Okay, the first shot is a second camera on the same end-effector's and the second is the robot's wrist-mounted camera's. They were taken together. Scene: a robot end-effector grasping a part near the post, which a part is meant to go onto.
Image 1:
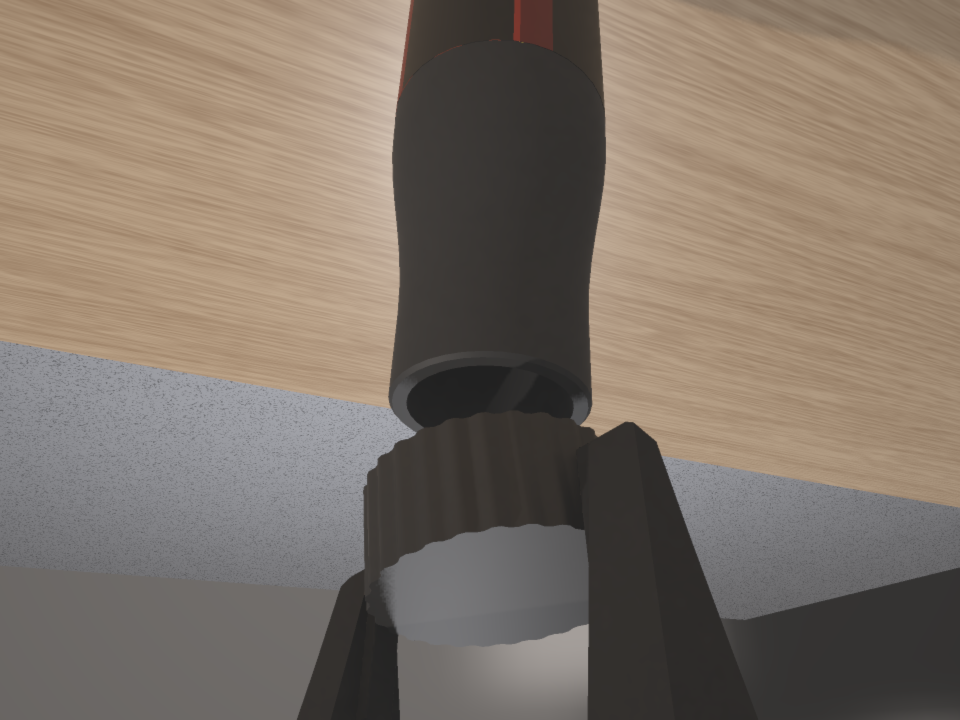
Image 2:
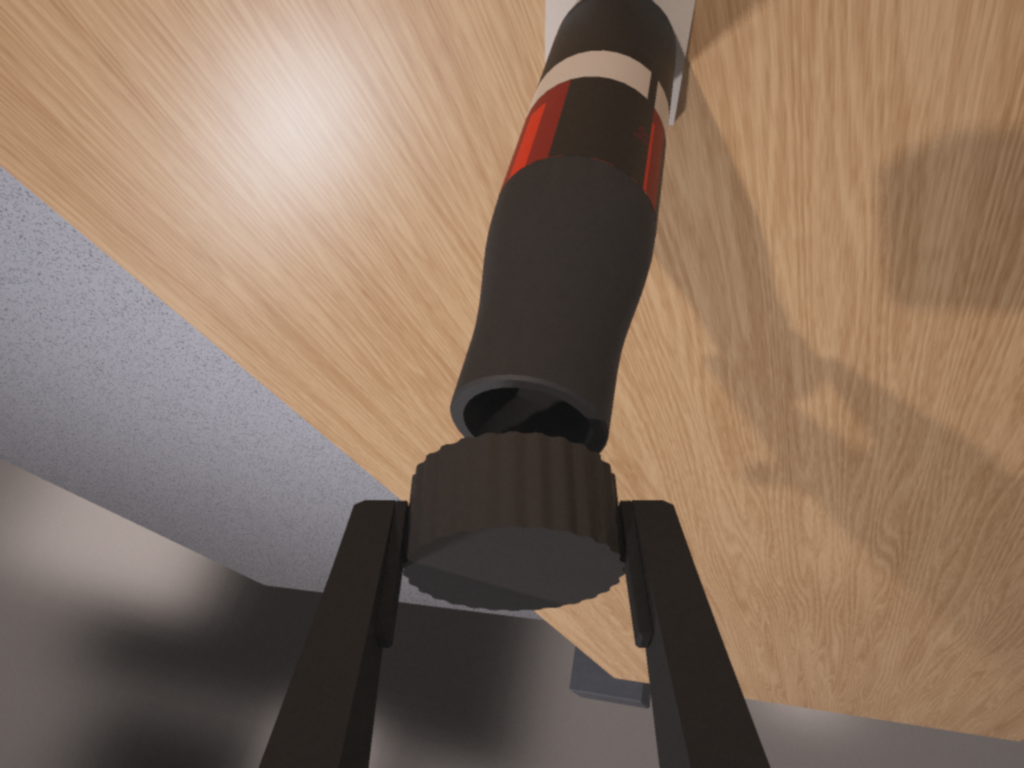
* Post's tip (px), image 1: (489, 408)
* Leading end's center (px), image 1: (491, 486)
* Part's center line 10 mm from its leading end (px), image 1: (500, 556)
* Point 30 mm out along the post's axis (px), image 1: (481, 630)
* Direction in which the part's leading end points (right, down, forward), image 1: [-0.11, -0.76, 0.64]
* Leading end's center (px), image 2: (513, 487)
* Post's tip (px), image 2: (527, 428)
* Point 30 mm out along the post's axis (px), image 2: (488, 595)
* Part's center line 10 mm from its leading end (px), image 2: (513, 544)
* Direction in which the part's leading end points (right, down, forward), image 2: [0.00, -0.79, 0.61]
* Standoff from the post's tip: 11 mm
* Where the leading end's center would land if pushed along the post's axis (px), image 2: (526, 431)
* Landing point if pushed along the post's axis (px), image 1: (494, 411)
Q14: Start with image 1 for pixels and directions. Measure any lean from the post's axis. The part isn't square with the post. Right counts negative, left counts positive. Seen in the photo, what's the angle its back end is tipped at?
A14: -8°
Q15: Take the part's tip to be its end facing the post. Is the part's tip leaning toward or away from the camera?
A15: It's leaning away from the camera.
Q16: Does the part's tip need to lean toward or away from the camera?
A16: It needs to lean toward the camera.
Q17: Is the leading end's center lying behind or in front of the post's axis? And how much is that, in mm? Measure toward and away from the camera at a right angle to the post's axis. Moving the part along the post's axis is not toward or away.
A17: Behind, 1 mm
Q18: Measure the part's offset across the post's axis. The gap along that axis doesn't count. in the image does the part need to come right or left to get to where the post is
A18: left
